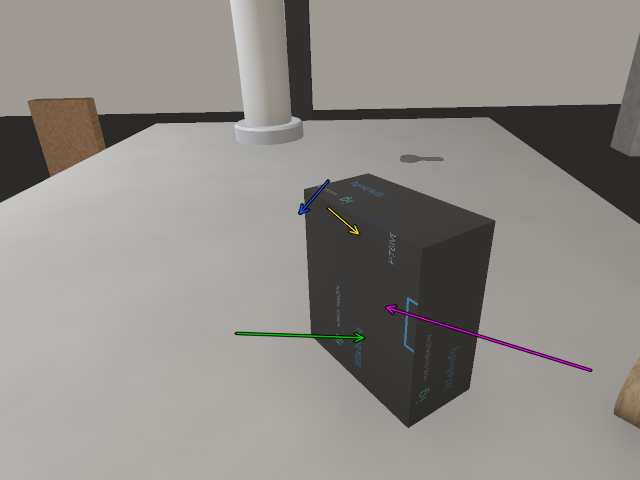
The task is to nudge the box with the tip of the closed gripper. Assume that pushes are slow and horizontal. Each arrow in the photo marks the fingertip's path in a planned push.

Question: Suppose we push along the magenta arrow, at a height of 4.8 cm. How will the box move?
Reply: It slides, and turns clockwise by about 15° (seen from above).
